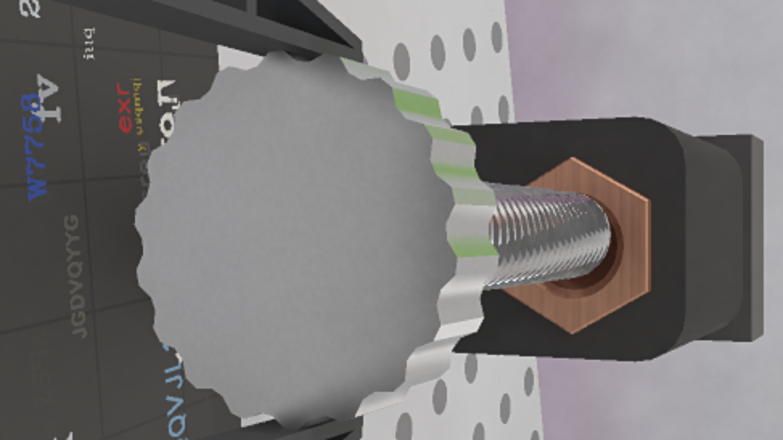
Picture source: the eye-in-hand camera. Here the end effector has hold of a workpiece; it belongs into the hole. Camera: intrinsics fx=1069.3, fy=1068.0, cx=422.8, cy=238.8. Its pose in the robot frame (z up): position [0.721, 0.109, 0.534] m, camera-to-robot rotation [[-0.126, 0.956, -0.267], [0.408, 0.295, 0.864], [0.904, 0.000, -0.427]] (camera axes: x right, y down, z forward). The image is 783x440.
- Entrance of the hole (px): (571, 245)
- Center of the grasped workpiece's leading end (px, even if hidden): (570, 234)
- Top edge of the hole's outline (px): (570, 201)
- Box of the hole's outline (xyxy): [529, 201, 614, 289]
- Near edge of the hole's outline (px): (614, 245)
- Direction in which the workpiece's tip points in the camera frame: [0.43, -0.01, 0.90]
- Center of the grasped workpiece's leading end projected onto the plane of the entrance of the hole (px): (572, 234)
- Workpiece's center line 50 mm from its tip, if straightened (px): (488, 234)

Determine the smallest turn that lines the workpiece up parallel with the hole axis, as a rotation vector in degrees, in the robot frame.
[0, 0, 0]

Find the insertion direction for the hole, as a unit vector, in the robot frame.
[-0.30, 0.95, 0.00]

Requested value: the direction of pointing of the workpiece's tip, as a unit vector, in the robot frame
[-0.30, 0.95, 0.00]

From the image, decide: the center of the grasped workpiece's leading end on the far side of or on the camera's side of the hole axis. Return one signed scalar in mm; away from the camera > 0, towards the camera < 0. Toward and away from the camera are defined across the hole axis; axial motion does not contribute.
0

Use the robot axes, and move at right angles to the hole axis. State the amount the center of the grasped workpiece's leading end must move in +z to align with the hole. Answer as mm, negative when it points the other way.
0

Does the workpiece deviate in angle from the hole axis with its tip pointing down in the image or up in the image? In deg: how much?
0°

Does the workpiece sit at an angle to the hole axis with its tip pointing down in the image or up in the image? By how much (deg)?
0°

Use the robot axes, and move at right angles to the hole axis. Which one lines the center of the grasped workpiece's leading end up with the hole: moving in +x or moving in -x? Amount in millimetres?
+x, 2 mm
